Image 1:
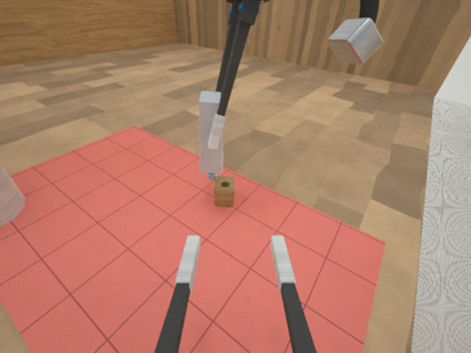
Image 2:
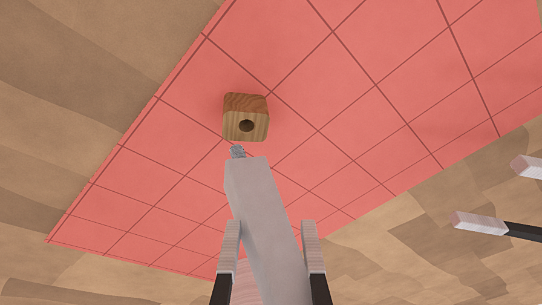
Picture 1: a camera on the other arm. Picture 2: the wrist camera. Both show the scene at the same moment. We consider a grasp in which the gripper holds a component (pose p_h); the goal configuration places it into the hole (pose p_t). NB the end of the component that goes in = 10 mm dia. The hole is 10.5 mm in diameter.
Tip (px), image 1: (211, 177)
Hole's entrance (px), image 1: (225, 183)
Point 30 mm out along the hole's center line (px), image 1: (225, 163)
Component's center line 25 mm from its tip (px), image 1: (211, 163)
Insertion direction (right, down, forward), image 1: [-0.04, 0.78, 0.62]
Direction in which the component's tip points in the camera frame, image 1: [-0.07, 0.64, 0.76]
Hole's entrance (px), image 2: (246, 126)
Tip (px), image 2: (236, 149)
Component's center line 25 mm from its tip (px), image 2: (245, 174)
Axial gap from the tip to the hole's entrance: 5 mm
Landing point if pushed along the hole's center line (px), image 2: (236, 144)
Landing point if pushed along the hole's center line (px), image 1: (212, 180)
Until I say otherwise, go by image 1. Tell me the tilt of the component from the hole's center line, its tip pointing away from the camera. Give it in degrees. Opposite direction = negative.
12
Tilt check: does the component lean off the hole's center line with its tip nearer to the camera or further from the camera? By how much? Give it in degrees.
12° further
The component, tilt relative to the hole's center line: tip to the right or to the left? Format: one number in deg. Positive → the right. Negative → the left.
-1
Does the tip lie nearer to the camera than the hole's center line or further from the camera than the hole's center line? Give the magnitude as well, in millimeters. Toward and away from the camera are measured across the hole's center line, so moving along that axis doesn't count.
7 mm further
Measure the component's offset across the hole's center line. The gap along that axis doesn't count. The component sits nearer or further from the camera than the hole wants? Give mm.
Further, 7 mm.
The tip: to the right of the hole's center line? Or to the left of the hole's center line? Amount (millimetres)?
16 mm left
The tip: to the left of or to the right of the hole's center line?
Left
